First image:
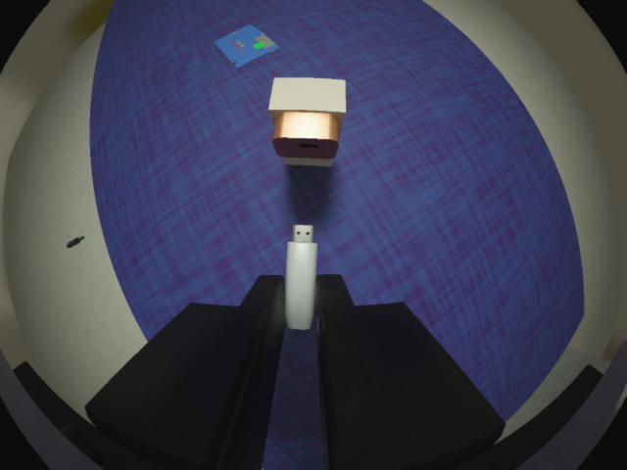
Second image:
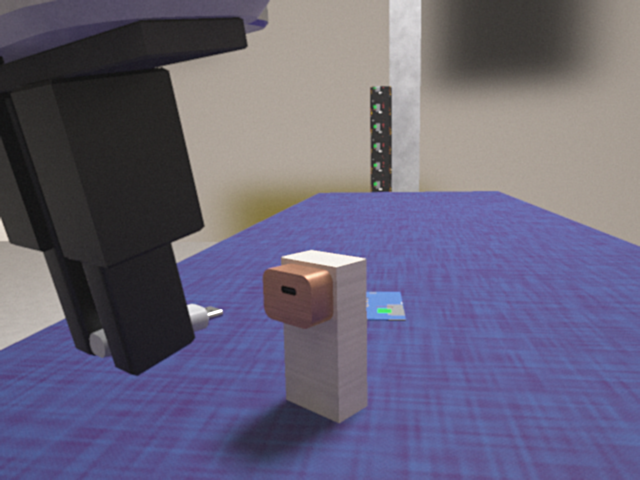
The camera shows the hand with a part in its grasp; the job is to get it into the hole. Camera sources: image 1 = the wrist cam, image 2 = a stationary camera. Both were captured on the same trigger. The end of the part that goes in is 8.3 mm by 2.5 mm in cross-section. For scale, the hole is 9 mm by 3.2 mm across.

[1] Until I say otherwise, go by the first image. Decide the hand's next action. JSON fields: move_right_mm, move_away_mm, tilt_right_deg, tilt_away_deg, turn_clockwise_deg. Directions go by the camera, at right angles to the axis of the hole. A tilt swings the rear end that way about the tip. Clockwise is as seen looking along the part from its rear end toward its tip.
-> {"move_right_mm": 0.3, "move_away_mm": 0.0, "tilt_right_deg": 0, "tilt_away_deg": 0, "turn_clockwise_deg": 0}
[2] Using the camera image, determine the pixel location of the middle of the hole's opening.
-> [309, 145]
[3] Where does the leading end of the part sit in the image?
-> [303, 225]
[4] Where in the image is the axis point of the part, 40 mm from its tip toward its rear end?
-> [298, 322]
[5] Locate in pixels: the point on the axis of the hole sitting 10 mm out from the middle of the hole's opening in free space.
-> [307, 166]
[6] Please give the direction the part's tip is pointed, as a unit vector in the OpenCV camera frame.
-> [0.05, -1.00, 0.05]
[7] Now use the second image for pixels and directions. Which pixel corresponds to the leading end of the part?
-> [216, 311]
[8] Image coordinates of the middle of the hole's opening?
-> [288, 290]
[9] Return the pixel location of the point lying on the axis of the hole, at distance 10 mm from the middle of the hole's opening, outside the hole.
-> [269, 296]
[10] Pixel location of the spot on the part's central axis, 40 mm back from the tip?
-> [103, 343]
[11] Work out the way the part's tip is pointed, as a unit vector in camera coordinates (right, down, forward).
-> [0.68, -0.14, 0.72]
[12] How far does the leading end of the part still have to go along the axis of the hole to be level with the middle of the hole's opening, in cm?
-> 3.46 cm
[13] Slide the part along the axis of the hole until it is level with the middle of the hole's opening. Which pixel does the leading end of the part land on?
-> [288, 290]
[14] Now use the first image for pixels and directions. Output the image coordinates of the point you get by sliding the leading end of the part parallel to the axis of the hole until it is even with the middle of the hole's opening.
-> [308, 145]
